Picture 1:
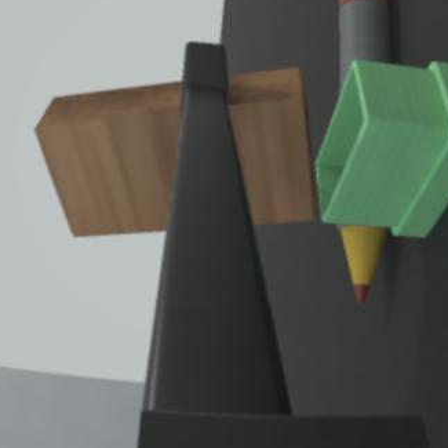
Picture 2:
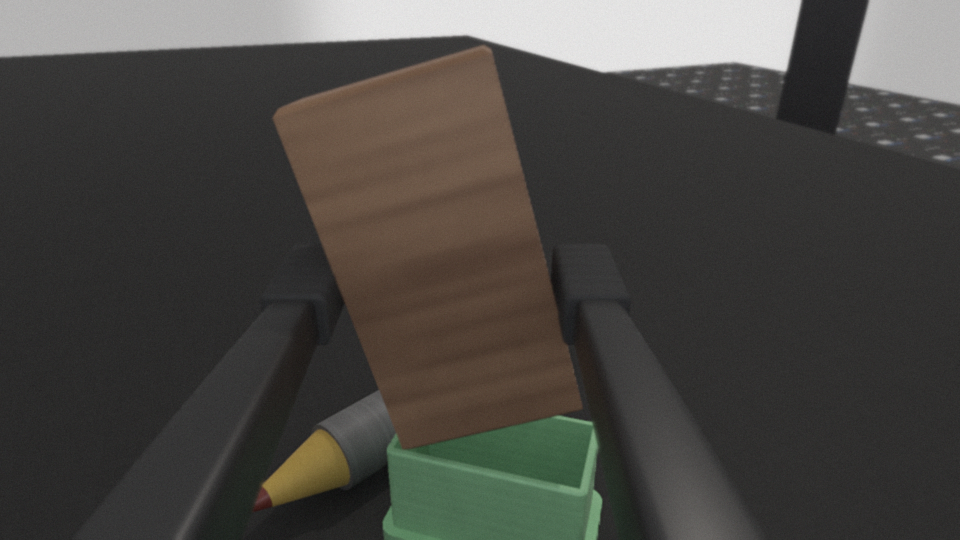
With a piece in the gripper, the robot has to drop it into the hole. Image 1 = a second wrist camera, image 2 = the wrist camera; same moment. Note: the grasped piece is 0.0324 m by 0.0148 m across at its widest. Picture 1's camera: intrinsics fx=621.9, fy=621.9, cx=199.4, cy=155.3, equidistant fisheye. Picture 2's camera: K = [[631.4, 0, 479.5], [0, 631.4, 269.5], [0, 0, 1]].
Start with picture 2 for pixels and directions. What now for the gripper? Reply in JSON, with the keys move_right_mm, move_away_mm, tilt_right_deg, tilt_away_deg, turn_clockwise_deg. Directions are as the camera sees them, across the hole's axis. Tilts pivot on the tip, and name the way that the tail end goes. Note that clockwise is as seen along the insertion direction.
{"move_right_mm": 0.7, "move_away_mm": -0.2, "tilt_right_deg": 16, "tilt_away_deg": -5, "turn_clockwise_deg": 17}

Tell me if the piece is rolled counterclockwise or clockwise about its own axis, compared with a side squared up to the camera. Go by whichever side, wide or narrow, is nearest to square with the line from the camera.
clockwise
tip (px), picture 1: (311,144)
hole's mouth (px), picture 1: (337,144)
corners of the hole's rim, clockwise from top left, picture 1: (352,65), (364,120), (322,217), (316,163)
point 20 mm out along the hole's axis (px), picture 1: (252,136)
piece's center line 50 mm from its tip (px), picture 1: (103,164)
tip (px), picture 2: (492,409)
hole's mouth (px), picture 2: (495,436)
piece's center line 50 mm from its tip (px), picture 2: (409,148)
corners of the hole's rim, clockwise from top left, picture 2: (426,393), (593,425), (580,489), (393,447)
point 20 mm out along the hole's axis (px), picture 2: (497,347)
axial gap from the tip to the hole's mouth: 6.2 mm
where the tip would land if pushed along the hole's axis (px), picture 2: (492,435)
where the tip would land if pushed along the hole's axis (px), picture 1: (337,147)

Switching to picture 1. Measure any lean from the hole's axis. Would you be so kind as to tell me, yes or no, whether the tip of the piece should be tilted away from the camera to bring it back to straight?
Yes

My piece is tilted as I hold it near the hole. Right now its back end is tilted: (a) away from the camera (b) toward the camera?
a
